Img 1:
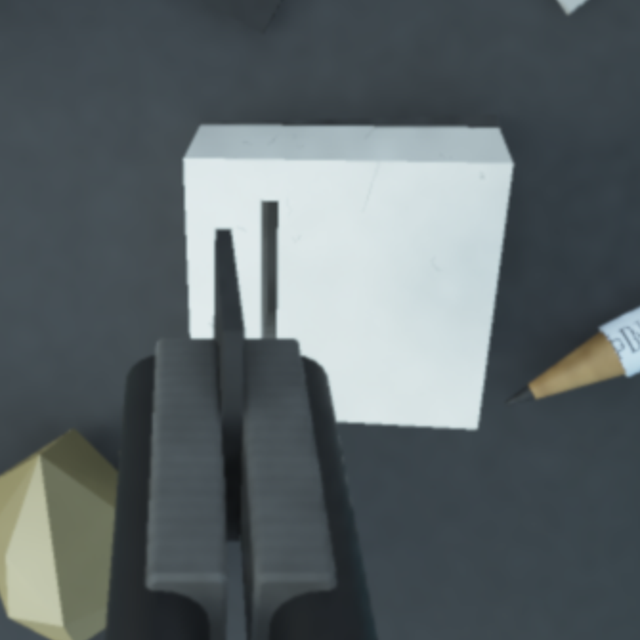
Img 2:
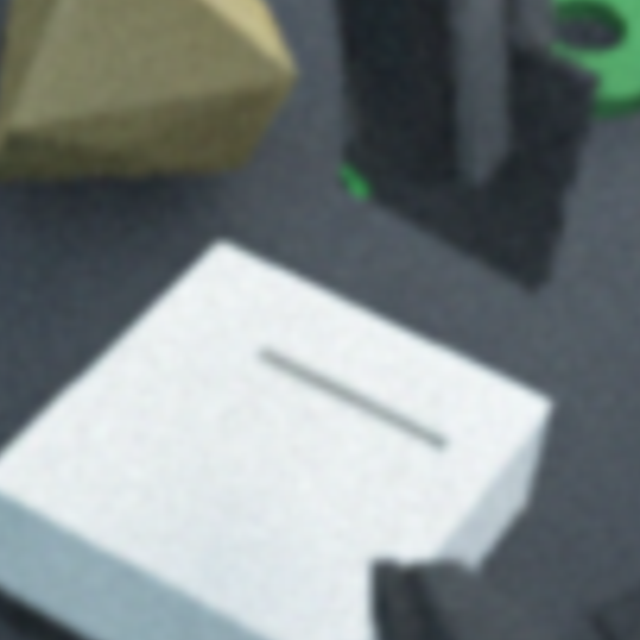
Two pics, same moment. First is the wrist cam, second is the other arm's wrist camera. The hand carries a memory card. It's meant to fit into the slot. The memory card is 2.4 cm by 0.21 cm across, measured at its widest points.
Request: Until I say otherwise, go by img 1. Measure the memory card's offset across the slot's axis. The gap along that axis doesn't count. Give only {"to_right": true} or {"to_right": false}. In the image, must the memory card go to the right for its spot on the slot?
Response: {"to_right": true}
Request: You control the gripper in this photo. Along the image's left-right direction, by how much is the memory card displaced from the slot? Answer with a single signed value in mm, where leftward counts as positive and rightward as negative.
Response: +5 mm
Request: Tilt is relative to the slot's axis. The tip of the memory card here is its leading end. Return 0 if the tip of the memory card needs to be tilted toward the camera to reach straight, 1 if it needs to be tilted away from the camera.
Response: 0
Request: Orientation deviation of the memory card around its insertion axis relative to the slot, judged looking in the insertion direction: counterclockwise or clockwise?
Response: clockwise
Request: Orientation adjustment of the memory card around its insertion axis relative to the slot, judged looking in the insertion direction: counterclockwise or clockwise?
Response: counterclockwise
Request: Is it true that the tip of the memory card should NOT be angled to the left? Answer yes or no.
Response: yes
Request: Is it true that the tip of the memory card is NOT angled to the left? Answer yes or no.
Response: no
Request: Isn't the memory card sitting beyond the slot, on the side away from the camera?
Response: No
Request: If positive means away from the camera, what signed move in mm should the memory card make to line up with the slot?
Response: +5 mm
